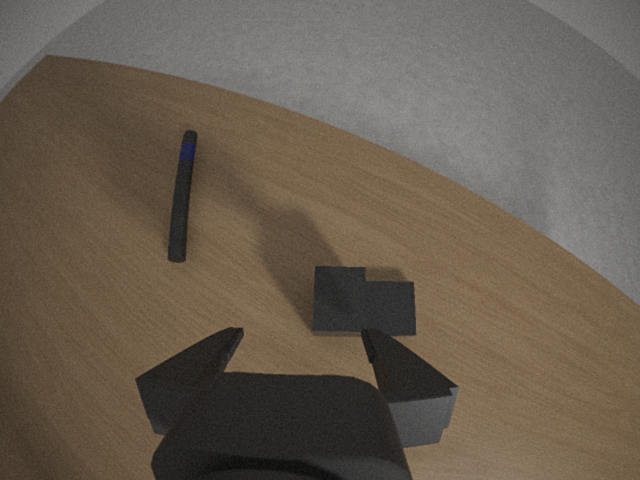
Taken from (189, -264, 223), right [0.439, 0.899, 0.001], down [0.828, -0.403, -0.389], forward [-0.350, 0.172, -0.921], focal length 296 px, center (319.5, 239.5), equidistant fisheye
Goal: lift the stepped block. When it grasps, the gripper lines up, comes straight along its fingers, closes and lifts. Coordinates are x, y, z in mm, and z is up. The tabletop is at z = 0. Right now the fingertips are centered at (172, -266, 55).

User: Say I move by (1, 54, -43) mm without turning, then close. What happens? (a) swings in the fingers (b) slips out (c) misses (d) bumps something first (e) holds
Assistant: d

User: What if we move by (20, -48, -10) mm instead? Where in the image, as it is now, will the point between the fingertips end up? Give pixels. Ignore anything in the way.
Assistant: (245, 395)

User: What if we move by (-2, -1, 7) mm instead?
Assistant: (298, 329)

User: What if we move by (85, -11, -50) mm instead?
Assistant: (343, 445)

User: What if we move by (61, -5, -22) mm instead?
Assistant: (339, 423)

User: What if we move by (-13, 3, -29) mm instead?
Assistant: (299, 317)

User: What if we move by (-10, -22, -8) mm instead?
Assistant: (261, 334)

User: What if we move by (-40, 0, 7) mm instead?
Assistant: (272, 269)

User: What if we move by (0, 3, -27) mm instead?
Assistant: (309, 334)
